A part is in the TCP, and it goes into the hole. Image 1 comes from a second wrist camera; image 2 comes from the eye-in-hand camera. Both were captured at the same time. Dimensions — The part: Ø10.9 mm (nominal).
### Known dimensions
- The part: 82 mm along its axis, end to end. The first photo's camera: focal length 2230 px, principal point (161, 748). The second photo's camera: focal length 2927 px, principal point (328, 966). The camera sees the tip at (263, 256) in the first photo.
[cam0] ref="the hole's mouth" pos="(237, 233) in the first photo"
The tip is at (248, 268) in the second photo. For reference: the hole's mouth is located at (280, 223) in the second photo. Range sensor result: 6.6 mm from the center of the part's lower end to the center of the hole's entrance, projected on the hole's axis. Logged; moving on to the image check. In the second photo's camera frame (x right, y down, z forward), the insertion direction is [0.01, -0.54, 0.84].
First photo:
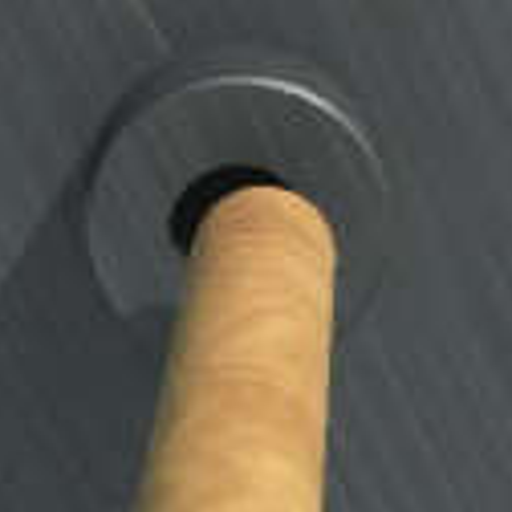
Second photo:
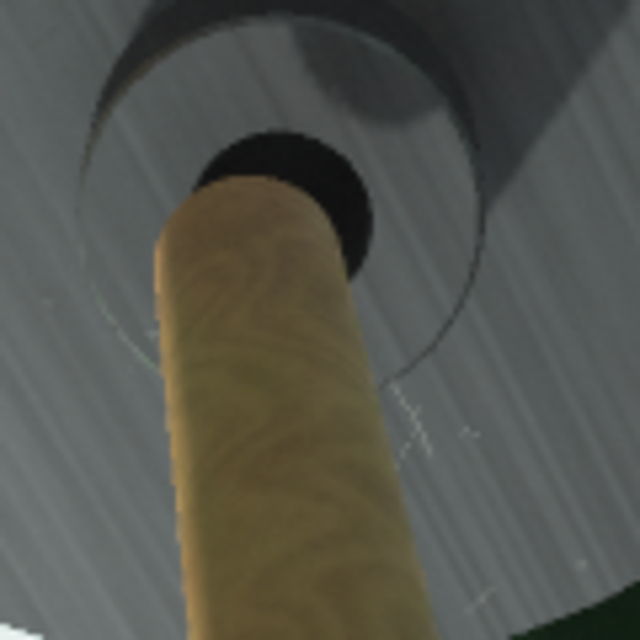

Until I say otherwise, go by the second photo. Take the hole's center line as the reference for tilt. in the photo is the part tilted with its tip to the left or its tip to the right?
left

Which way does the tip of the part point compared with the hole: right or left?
Left

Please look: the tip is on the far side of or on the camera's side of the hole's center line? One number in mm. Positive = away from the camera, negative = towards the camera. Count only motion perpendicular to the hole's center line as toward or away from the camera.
0.6

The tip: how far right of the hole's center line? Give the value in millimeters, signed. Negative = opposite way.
-1.7
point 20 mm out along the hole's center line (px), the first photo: (248, 326)
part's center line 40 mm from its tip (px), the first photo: (234, 476)
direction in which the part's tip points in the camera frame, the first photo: [0.08, -0.52, 0.85]
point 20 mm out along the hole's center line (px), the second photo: (271, 346)
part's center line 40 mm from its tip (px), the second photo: (300, 566)
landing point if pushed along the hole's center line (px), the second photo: (251, 230)
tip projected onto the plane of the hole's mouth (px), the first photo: (259, 228)
